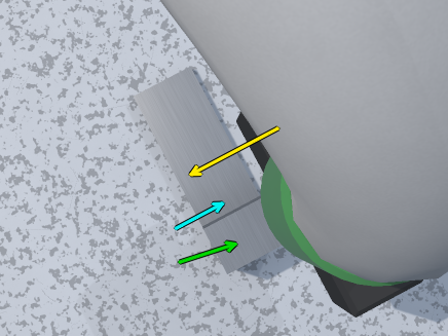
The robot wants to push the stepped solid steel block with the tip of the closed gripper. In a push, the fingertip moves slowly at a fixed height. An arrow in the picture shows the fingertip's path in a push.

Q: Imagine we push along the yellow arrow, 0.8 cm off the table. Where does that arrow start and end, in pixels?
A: From [277, 128] to [191, 174]

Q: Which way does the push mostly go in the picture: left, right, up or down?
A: left

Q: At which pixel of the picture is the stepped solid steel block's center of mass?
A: [227, 202]

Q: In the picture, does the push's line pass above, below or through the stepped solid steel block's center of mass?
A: Above it

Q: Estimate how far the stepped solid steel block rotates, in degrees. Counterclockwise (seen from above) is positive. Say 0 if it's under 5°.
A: 37
